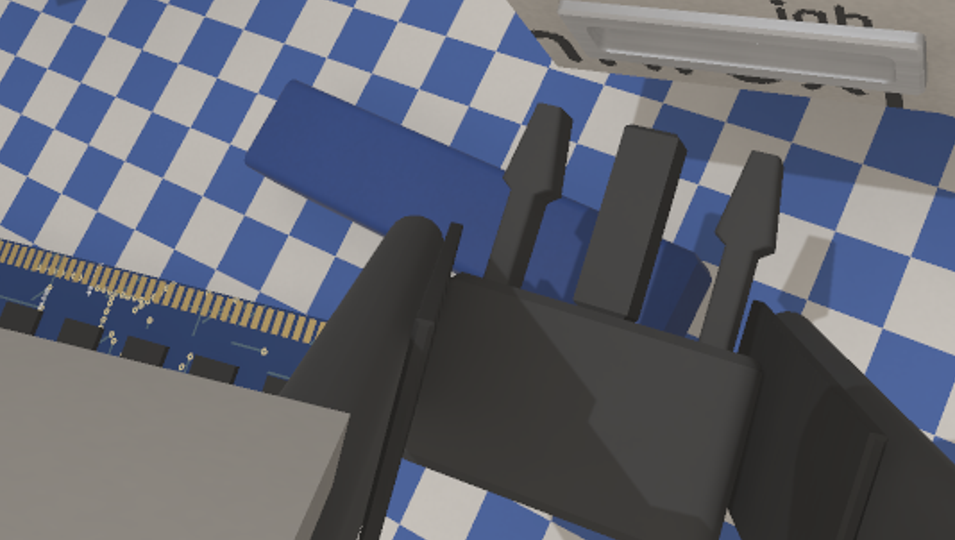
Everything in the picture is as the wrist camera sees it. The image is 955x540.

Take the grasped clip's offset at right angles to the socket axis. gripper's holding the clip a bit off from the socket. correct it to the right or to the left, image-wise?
to the right

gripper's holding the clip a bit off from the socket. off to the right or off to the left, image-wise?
to the left

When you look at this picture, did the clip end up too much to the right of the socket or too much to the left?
left

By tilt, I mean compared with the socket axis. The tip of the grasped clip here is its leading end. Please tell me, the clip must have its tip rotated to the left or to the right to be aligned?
To the left.

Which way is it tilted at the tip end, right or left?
right

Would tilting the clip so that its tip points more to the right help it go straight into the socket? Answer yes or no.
no

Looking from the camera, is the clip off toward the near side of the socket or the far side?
Far side

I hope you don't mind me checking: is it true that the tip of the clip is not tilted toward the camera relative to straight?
No

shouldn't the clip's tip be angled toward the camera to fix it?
no
